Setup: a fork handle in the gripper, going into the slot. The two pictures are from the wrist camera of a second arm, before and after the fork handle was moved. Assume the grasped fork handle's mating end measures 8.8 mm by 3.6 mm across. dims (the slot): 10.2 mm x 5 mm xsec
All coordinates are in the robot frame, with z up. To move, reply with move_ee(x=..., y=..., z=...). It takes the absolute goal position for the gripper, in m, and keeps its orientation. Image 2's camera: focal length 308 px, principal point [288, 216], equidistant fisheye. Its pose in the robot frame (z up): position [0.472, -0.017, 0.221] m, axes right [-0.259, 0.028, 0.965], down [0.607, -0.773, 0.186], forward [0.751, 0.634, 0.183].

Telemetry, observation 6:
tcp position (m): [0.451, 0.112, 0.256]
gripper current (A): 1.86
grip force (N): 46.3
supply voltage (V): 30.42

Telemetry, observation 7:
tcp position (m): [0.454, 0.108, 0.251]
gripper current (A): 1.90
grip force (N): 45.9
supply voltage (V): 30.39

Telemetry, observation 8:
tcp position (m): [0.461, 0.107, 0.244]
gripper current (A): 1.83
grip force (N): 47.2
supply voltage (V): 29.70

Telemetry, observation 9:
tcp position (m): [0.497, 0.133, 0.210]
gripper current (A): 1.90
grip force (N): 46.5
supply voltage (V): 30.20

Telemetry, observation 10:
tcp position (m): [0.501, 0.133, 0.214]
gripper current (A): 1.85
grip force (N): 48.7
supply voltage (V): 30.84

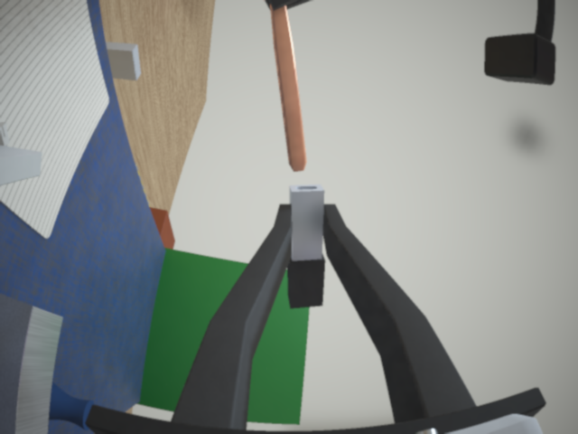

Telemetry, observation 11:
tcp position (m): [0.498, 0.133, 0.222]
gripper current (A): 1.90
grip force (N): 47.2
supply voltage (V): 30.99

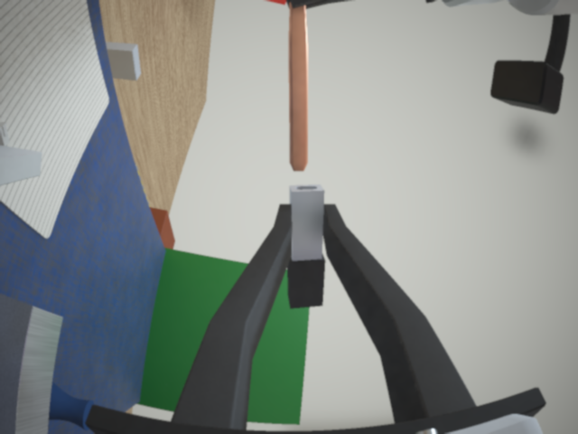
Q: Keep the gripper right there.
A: move_ee(x=0.498, y=0.133, z=0.222)
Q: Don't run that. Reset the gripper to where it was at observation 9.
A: move_ee(x=0.497, y=0.133, z=0.210)
